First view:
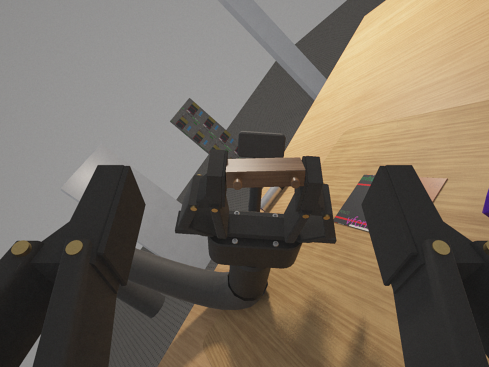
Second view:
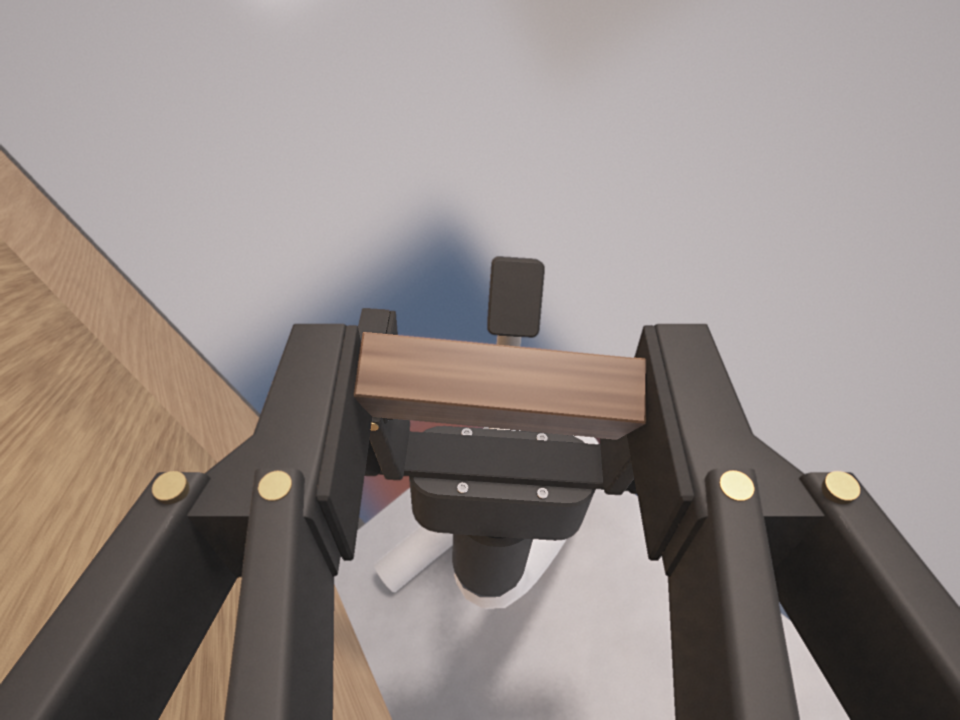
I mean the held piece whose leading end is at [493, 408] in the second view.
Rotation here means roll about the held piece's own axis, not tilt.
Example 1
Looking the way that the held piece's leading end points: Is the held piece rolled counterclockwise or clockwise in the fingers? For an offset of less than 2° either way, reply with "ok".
Clockwise
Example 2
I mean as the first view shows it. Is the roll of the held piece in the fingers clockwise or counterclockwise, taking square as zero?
Counterclockwise
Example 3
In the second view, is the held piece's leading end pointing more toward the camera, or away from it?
Away
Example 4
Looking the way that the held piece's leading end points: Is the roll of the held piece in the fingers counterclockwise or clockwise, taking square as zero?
Clockwise
